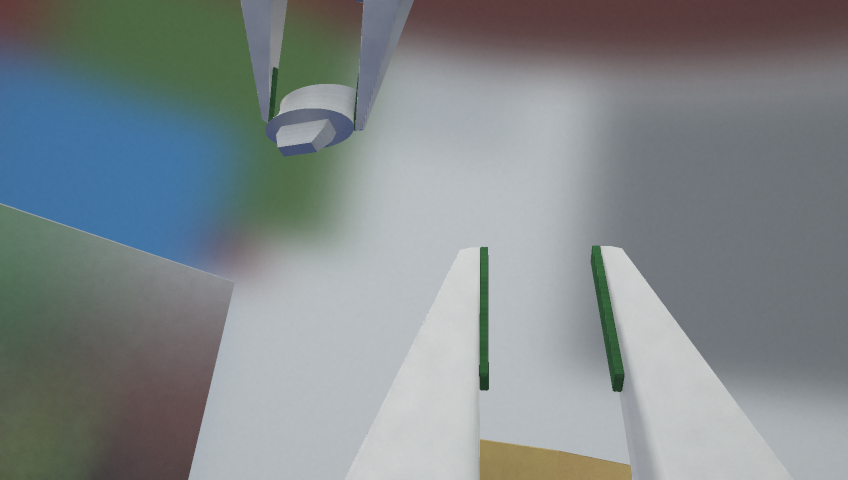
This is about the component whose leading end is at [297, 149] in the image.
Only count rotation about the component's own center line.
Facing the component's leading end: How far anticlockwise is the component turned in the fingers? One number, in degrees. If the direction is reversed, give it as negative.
16
